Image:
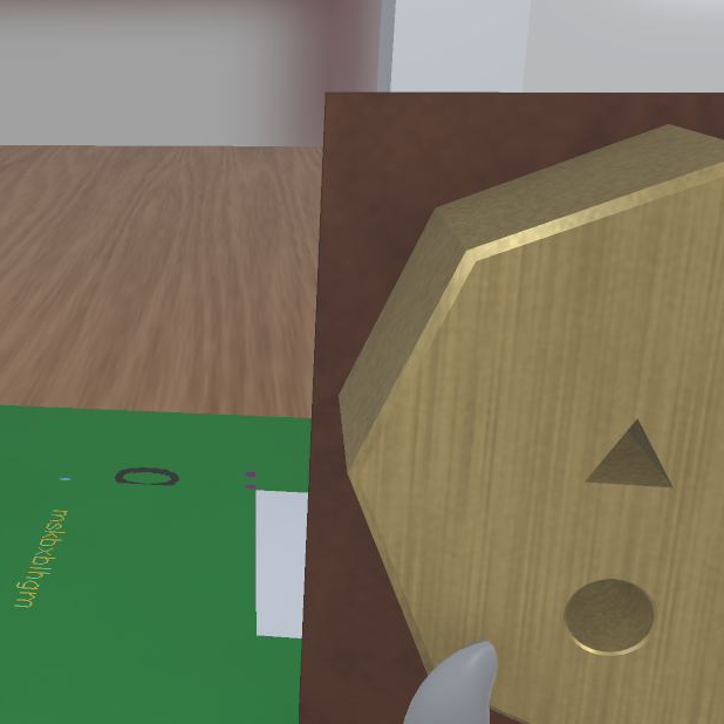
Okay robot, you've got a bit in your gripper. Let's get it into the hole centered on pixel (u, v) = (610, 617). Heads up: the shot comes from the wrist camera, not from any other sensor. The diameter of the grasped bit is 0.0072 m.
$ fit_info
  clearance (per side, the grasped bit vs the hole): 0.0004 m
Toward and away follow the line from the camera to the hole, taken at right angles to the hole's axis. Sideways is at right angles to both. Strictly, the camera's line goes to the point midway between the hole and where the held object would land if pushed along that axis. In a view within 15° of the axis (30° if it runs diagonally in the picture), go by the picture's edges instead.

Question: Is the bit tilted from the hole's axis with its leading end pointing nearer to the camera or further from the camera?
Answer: further
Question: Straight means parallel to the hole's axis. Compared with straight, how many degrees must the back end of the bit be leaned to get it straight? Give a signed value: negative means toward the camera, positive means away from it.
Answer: +12°
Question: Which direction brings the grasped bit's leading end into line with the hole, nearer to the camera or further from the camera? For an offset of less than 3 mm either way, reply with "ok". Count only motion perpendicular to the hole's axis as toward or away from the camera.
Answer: ok
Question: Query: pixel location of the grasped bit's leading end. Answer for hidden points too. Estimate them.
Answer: [479, 670]
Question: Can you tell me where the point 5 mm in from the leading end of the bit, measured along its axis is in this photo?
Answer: [463, 697]
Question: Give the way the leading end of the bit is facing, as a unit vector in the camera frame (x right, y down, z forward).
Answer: [0.60, -0.21, 0.77]
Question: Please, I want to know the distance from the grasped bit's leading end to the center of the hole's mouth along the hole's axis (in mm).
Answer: 2.0
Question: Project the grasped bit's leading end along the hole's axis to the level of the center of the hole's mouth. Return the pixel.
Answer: [475, 657]
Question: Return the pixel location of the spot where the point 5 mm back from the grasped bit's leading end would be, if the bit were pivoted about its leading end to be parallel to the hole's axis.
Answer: [489, 704]
